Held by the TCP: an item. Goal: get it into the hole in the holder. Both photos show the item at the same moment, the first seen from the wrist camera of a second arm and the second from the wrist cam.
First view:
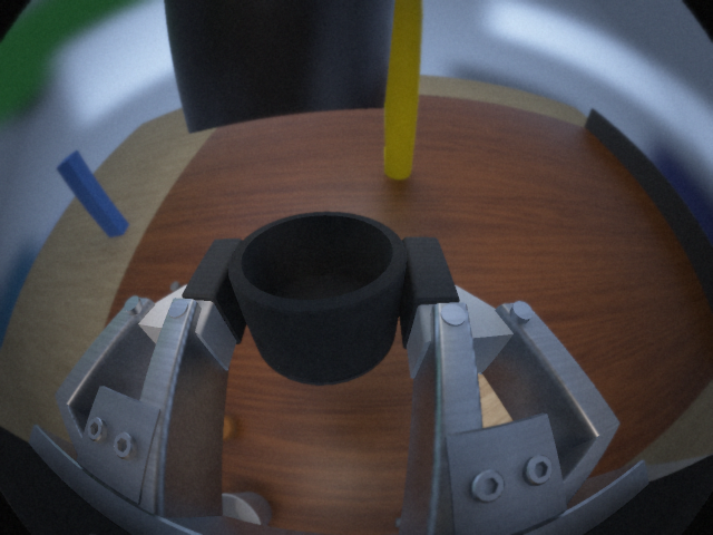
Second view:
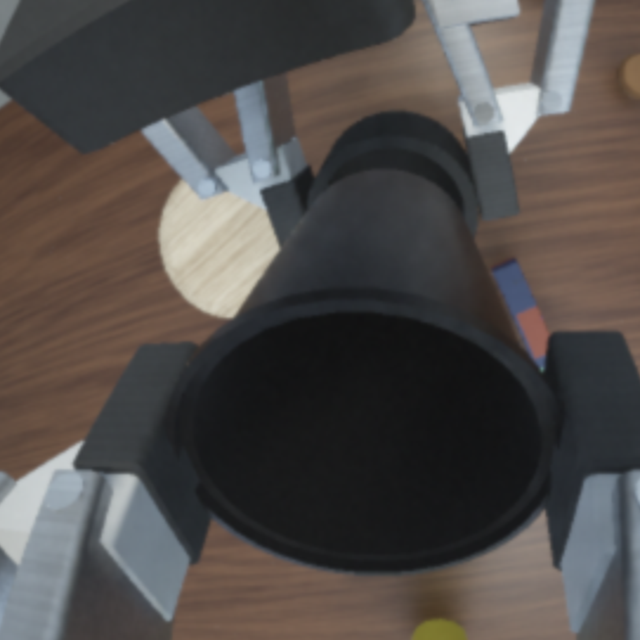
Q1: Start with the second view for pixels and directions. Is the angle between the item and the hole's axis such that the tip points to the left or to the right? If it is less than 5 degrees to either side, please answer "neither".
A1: neither
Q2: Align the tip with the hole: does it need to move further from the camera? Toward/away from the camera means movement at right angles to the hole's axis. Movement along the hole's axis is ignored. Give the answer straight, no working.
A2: Yes
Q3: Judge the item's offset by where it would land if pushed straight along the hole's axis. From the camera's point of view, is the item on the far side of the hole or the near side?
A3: The near side
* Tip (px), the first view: [285, 113]
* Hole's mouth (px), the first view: [315, 247]
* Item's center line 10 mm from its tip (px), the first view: [281, 55]
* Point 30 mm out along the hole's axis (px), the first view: [305, 107]
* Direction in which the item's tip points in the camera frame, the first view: [0.02, 0.81, 0.59]
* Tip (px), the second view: [384, 249]
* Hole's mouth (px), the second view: [391, 217]
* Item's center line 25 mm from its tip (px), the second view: [376, 328]
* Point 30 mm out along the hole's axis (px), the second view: [382, 281]
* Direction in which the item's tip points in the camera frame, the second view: [-0.01, -0.67, 0.74]
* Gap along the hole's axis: 29.5 mm
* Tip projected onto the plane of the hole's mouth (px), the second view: [393, 192]
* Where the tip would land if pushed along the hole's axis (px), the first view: [301, 263]
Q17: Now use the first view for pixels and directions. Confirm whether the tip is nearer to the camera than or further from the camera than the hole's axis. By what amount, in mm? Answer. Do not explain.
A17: 5.5 mm nearer
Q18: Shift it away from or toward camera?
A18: Away
